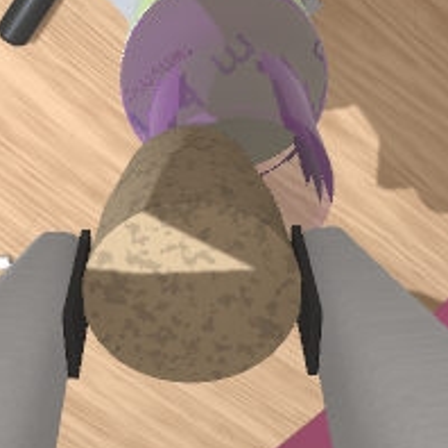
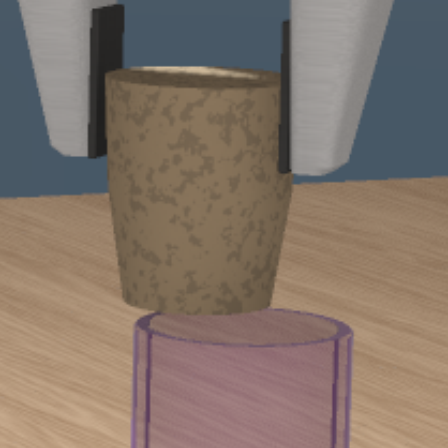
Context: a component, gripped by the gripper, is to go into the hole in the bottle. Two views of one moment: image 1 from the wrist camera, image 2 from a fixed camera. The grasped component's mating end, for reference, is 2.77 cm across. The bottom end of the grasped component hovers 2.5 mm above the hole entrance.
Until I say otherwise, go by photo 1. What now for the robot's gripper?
Move the component 8 mm right and 3 mm to the far side. Then guide it straight in.
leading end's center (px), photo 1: (190, 187)
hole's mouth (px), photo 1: (240, 193)
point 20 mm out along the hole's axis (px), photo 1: (248, 252)
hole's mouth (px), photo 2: (243, 325)
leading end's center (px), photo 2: (196, 301)
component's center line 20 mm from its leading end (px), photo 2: (200, 170)
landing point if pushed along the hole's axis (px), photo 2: (196, 317)
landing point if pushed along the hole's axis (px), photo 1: (190, 180)
